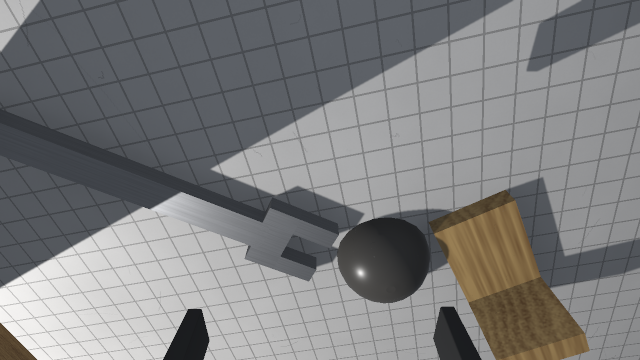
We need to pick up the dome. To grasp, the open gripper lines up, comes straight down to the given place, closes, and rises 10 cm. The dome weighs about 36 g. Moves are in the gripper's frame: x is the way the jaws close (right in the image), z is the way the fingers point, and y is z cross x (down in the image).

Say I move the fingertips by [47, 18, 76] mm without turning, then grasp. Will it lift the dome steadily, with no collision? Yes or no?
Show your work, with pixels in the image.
Open fingertips: [328, 233] and [471, 232]
Their height above the table: 17 mm
Way in: clear.
The fingers overlap it by 4 mm from their tips.
They only catch its edge, so the first finger pushes it aside.
Answer: No

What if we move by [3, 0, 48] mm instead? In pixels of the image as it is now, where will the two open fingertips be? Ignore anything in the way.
[241, 241] and [413, 239]
